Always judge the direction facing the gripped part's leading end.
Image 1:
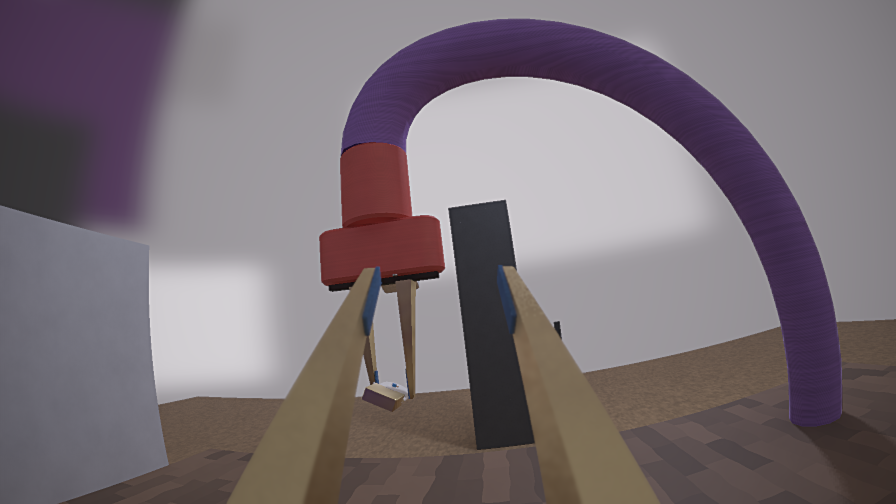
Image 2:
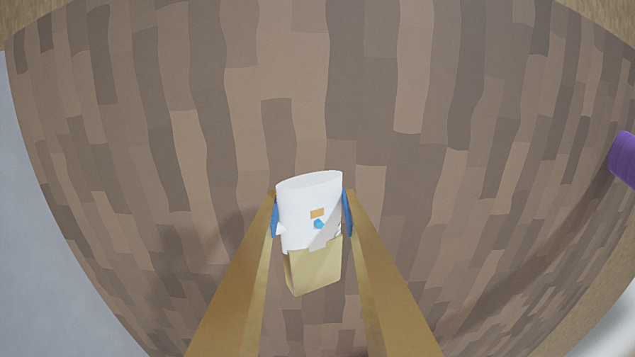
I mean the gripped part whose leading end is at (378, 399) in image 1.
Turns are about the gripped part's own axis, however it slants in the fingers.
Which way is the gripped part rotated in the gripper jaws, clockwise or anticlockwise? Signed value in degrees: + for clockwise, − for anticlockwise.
+25.8
